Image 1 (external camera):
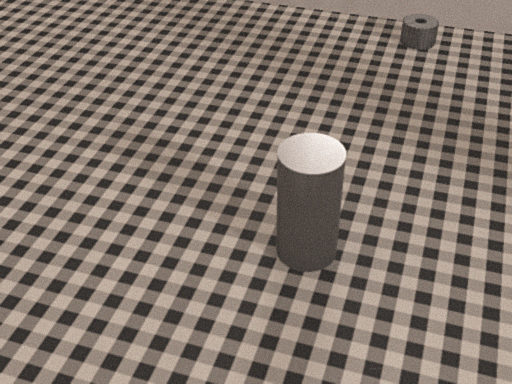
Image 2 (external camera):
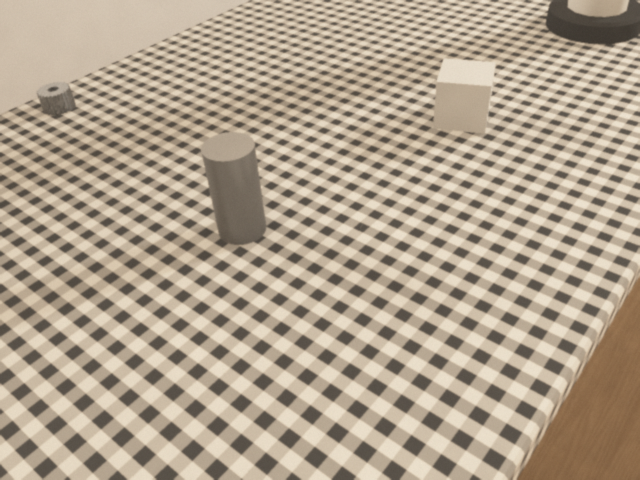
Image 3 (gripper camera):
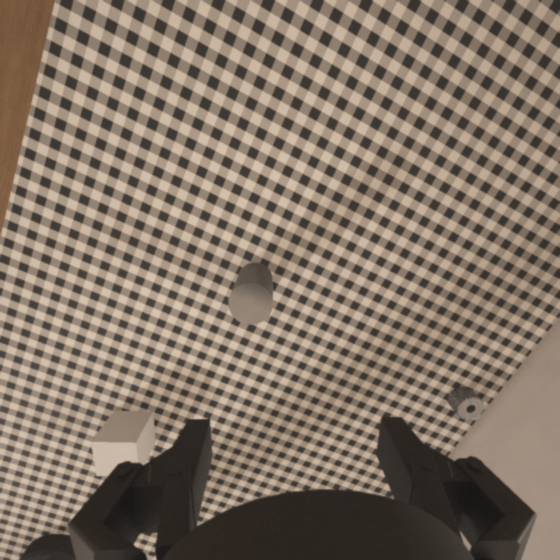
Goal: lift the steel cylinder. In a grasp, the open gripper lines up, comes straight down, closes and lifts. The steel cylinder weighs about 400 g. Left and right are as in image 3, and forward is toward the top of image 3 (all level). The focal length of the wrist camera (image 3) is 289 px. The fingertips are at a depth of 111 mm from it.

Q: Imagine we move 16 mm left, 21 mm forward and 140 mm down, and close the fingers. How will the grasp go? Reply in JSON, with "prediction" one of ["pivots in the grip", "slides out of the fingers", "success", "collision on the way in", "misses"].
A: {"prediction": "success"}
